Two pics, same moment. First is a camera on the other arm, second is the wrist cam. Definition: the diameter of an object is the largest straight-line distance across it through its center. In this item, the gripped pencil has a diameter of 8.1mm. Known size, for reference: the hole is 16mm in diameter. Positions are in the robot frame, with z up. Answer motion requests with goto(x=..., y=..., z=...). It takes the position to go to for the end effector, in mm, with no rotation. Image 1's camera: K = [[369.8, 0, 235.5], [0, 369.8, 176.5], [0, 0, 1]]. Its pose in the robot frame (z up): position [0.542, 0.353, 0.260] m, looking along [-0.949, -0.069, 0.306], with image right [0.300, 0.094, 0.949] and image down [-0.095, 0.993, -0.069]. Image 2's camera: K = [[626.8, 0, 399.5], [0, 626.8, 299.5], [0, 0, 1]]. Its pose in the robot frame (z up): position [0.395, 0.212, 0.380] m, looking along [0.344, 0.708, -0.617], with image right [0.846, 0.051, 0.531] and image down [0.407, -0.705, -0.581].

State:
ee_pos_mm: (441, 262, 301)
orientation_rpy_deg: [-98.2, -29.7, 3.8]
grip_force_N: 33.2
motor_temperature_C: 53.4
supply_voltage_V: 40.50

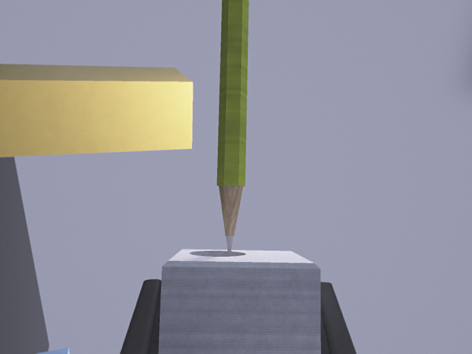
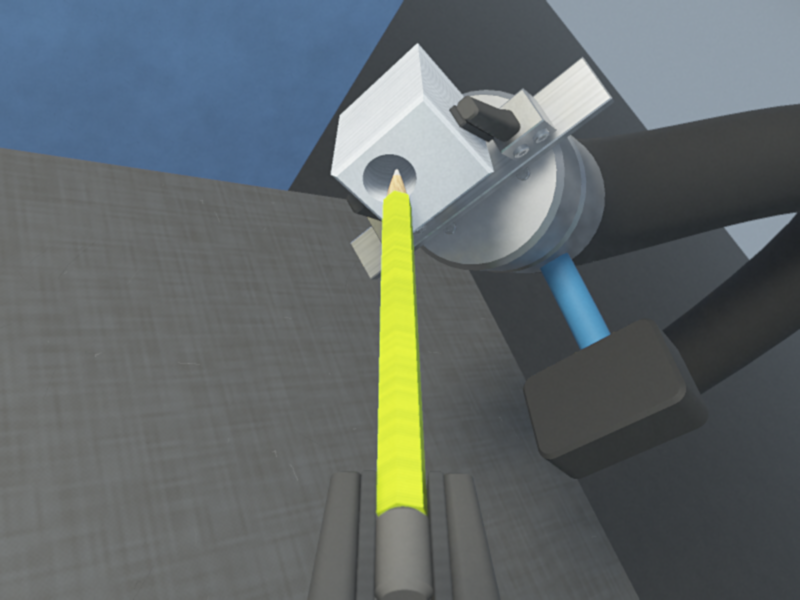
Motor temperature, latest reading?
53.4 C
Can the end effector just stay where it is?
goto(x=441, y=262, z=301)
